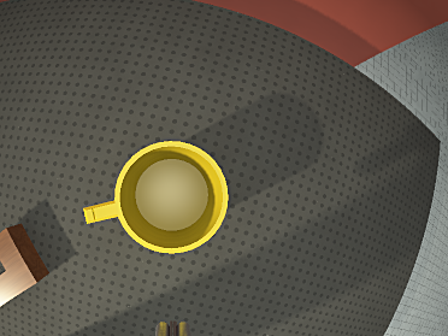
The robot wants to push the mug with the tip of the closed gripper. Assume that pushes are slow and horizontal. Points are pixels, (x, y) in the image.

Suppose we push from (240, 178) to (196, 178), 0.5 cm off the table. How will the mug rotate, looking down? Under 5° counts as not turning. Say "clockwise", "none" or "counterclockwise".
counterclockwise
